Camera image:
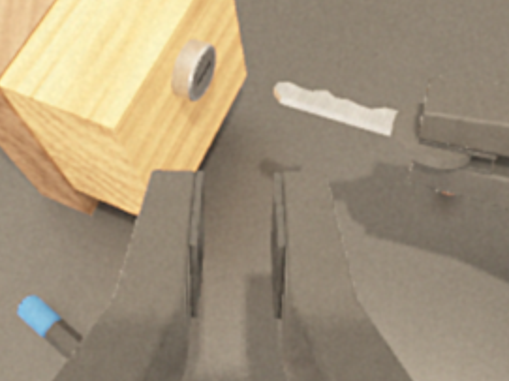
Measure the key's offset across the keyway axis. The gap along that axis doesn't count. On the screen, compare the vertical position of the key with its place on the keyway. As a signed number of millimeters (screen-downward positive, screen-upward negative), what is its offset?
-3 mm
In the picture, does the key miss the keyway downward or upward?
It misses upward in the picture.
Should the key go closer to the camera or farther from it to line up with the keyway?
Farther
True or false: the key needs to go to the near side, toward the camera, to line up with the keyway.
False
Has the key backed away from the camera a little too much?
No
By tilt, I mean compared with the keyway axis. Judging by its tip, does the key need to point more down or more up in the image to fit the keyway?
up
